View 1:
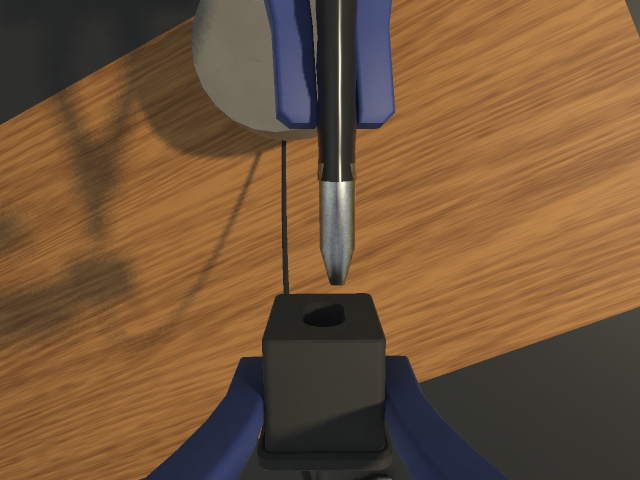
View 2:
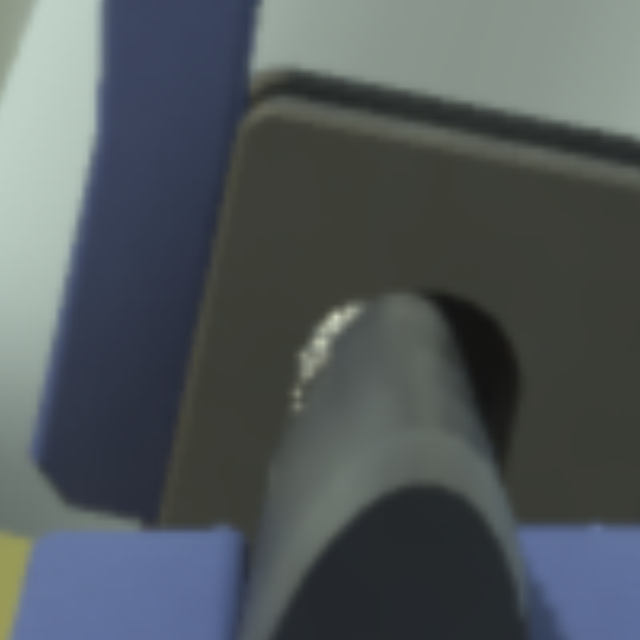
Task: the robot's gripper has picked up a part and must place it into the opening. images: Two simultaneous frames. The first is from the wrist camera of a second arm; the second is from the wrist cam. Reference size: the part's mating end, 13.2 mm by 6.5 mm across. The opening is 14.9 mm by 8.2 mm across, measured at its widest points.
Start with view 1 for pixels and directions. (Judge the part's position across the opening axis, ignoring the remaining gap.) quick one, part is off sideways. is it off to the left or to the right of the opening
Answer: to the right
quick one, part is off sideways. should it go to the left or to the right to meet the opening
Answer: to the left
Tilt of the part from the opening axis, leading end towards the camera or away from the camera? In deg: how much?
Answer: 0°
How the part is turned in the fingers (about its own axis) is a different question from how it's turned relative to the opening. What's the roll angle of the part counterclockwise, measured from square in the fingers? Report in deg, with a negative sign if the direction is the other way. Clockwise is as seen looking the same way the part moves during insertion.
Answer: -13
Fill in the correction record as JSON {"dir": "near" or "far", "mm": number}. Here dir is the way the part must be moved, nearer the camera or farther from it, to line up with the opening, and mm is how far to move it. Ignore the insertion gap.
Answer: {"dir": "far", "mm": 1.1}
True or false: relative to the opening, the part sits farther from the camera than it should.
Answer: False
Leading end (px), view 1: (337, 281)
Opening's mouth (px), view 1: (323, 313)
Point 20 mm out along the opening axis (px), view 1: (322, 212)
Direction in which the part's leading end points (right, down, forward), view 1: [0.01, 0.98, 0.18]
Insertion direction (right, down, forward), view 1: [0.01, 0.98, 0.18]
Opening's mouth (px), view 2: (415, 458)
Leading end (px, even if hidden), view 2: (361, 440)
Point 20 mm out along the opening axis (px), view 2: (425, 528)
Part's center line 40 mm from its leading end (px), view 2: (365, 611)
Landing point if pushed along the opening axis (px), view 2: (361, 420)
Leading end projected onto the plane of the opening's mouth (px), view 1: (337, 315)
